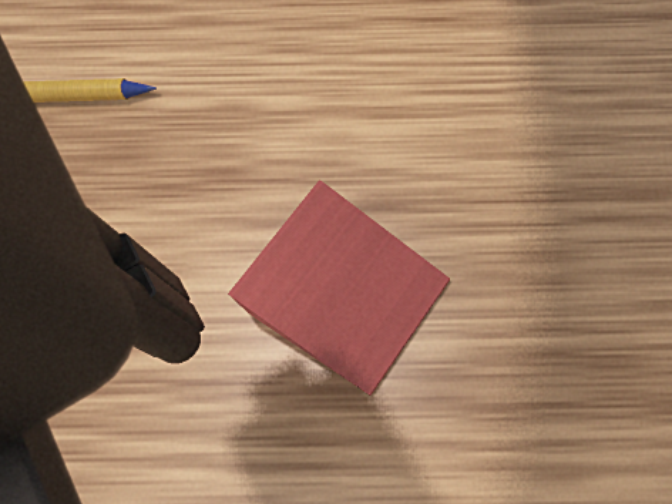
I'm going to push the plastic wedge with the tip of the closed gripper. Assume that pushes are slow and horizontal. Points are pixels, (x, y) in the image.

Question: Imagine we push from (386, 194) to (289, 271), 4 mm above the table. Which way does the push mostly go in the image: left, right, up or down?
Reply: left

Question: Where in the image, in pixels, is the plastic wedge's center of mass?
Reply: (330, 279)

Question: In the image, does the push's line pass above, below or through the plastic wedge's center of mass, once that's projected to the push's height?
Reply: Above it

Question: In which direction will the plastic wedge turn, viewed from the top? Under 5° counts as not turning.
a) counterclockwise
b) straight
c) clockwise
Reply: a
